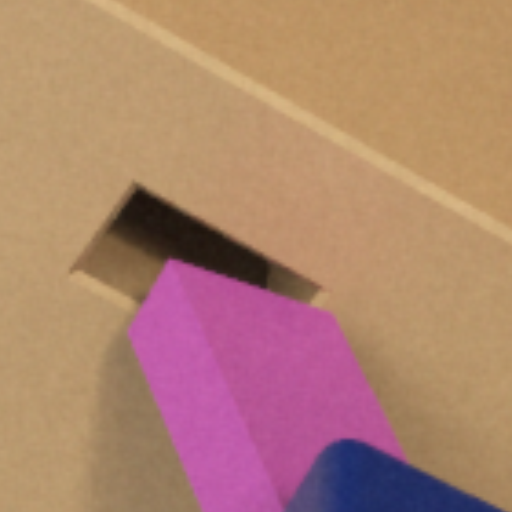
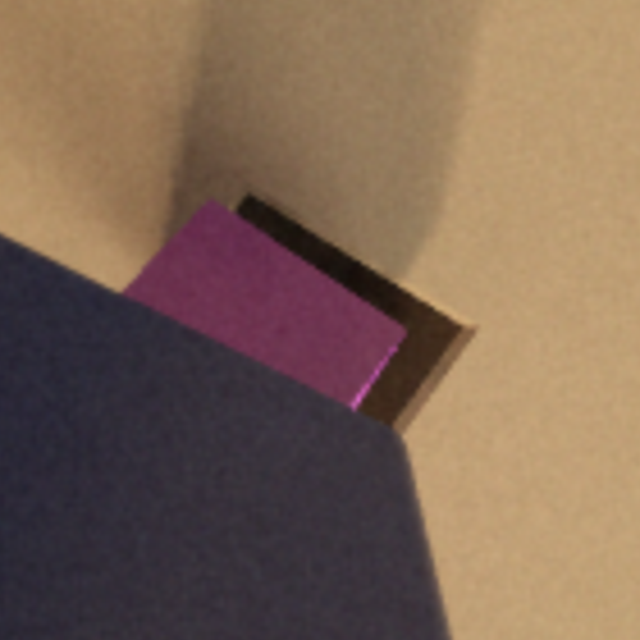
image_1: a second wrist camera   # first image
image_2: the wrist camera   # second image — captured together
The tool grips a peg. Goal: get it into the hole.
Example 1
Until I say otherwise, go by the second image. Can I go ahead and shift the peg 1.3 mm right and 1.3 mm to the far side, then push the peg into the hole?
No. Tilt the peg's tail end 17 degrees right and 6 degrees to the far side, pivoting on its leading end. Twist it 3 degrees clockwise, as seen from its tail end. Then make that move, and slide it straight in.
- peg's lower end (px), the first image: [230, 322]
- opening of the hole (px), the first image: [198, 284]
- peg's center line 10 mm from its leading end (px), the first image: [287, 444]
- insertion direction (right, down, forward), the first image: [0.01, -0.50, 0.86]
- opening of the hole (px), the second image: [318, 318]
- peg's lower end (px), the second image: [280, 307]
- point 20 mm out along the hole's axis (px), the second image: [357, 521]
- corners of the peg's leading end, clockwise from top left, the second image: [210, 197], [407, 329], [349, 416], [155, 285]
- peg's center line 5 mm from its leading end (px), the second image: [247, 347]
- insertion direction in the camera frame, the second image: [-0.01, -0.27, 0.96]
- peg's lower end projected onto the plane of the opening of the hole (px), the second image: [277, 292]
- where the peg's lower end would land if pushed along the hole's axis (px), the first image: [232, 303]
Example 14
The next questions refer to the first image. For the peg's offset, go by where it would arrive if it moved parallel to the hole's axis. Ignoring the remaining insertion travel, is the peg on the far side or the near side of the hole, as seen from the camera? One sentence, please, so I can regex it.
It is on the far side.
